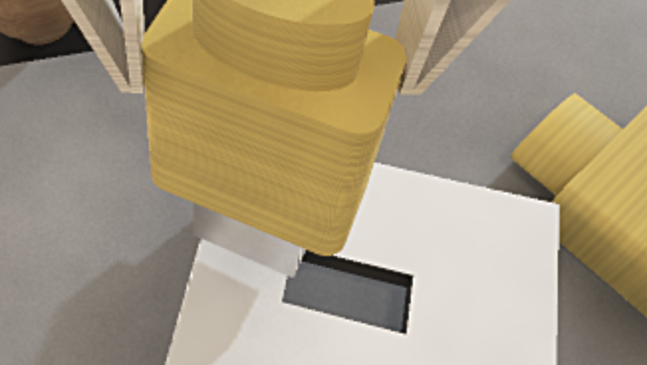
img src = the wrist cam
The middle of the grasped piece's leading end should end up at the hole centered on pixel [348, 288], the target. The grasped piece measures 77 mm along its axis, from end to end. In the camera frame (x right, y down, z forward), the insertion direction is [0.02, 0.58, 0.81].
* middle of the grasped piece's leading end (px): x=251, y=238
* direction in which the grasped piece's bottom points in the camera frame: [0.00, 0.66, 0.76]
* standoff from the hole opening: 6 mm
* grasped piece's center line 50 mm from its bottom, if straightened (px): x=262, y=119
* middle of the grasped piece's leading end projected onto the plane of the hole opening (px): x=250, y=249
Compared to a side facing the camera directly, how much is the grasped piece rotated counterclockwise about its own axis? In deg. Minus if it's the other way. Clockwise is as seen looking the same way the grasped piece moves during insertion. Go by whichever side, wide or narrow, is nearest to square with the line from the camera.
-16
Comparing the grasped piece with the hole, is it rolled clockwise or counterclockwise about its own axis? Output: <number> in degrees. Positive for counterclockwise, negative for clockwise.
-10
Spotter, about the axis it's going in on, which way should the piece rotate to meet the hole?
Counterclockwise
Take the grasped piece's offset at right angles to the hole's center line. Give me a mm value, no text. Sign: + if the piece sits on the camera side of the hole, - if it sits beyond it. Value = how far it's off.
-3
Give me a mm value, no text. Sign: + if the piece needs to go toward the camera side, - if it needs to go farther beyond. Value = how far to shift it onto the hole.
3
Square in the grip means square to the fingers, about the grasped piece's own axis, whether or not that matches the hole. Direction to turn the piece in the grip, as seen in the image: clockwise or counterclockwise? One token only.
counterclockwise
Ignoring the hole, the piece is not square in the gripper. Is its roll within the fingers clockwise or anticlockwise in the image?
Clockwise
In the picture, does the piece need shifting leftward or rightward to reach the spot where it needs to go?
It needs shifting rightward.
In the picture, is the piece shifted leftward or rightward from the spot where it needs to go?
It's shifted leftward.
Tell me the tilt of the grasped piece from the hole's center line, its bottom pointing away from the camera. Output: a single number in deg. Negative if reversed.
-5
